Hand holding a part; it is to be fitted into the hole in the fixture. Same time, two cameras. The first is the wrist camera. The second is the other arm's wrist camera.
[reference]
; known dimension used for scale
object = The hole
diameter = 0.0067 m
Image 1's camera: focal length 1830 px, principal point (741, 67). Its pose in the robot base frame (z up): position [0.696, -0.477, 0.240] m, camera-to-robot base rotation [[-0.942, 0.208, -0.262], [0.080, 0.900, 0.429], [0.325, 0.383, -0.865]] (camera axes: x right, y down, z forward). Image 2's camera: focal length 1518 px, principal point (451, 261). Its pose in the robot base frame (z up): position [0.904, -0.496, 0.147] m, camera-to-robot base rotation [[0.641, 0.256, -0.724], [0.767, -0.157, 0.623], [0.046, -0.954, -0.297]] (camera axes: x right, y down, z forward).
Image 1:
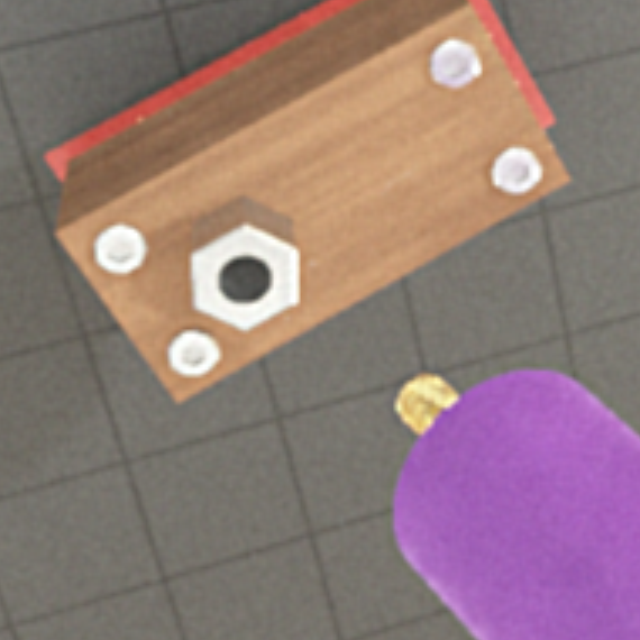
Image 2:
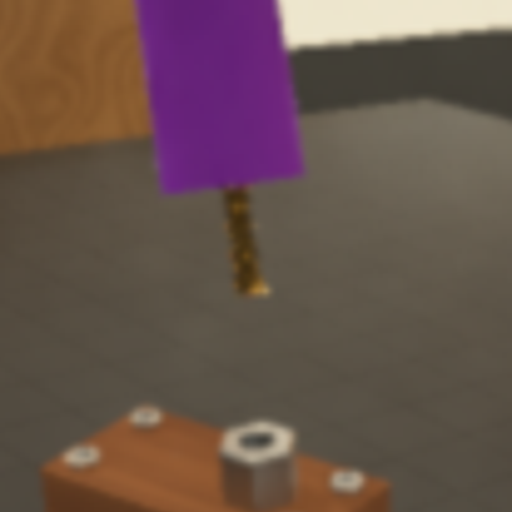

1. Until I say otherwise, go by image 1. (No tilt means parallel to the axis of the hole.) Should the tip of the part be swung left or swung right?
It should be swung right.
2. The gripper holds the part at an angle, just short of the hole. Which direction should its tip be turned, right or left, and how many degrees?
Right, 19 degrees
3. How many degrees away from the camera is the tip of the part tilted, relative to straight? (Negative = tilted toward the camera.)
-6°
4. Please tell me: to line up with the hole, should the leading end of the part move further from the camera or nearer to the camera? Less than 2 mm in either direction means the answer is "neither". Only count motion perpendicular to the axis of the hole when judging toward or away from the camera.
Nearer
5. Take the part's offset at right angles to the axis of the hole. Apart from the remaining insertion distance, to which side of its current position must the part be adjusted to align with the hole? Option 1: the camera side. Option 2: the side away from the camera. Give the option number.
1
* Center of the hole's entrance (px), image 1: (245, 280)
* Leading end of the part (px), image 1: (420, 397)
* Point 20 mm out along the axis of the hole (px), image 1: (251, 352)
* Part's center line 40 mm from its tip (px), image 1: (602, 577)
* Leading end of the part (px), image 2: (250, 293)
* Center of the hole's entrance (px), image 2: (257, 440)
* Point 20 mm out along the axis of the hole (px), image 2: (250, 336)
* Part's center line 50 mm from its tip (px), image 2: (209, 17)
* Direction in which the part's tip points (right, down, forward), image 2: [0.13, 0.99, 0.07]
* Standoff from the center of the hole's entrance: 18.9 mm
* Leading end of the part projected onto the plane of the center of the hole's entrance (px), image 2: (256, 387)
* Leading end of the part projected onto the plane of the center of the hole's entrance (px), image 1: (402, 327)
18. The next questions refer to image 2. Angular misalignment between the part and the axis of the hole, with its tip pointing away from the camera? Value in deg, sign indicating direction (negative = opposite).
-19
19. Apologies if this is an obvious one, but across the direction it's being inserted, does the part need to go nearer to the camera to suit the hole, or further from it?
nearer
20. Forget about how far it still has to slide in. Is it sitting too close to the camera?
No
